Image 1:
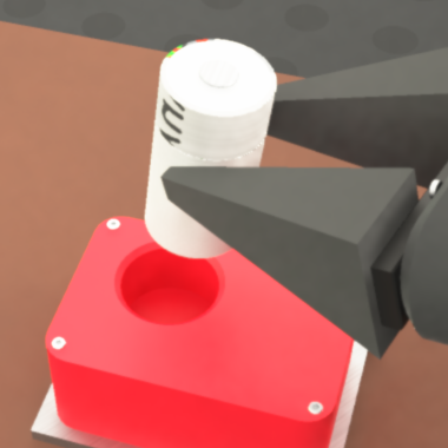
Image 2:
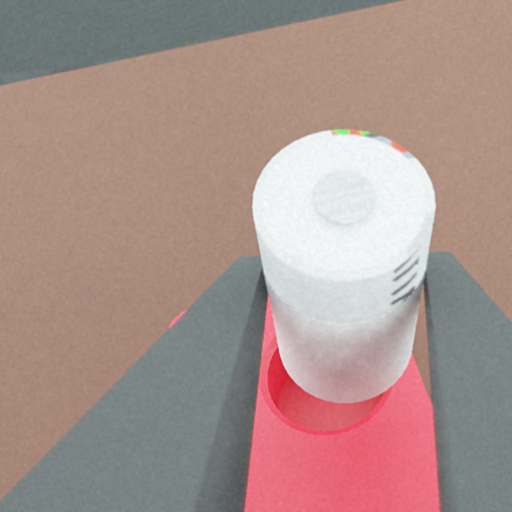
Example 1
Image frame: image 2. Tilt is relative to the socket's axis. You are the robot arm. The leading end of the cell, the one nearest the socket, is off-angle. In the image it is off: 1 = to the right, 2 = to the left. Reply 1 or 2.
2
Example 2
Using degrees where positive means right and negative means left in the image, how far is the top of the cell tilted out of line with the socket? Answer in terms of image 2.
2°
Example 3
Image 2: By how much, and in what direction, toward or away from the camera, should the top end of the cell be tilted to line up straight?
5° away from the camera
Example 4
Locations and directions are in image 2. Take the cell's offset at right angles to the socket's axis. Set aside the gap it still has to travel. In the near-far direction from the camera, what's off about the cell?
It's too near the camera.
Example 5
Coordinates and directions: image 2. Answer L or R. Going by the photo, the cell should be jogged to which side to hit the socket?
L
